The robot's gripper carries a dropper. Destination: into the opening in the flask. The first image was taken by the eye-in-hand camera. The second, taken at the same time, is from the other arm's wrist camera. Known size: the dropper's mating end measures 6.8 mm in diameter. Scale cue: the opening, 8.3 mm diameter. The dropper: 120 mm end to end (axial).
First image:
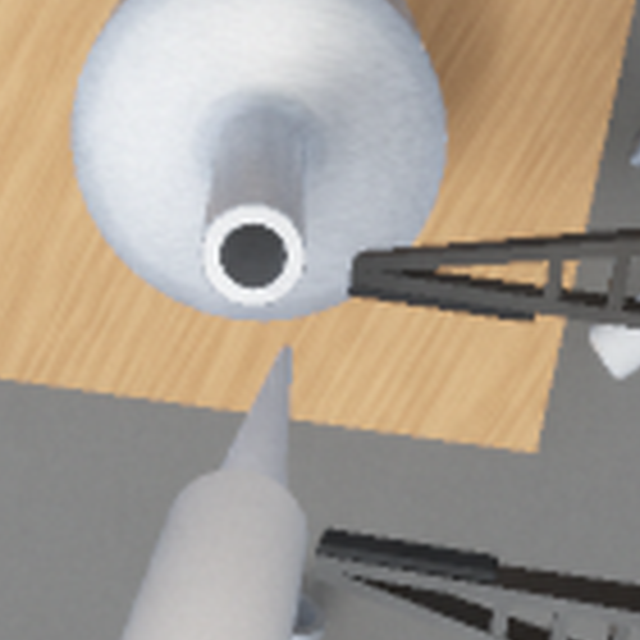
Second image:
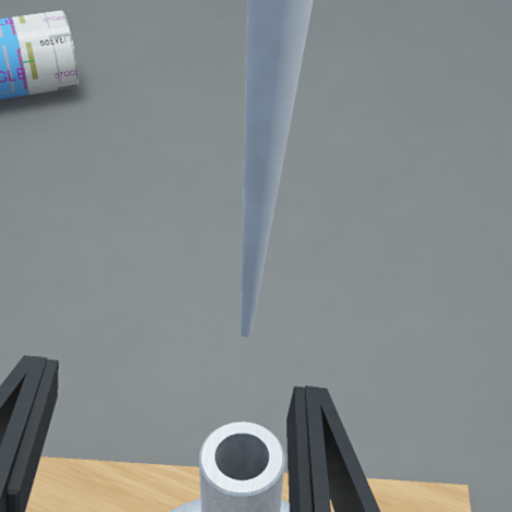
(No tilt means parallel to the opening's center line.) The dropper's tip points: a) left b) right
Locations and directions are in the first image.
b

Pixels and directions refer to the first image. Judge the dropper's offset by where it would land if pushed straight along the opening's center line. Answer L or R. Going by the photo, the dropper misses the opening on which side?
R

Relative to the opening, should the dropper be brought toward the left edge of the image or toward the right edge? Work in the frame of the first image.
It should be brought toward the left edge.

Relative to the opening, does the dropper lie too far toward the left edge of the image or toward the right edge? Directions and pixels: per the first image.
It lies too far toward the right edge.

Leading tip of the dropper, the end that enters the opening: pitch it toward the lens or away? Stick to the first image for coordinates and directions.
Toward the lens

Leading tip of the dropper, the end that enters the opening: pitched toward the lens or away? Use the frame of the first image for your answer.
Away

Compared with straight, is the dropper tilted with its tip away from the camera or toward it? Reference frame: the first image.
It's tilted with its tip away from the camera.
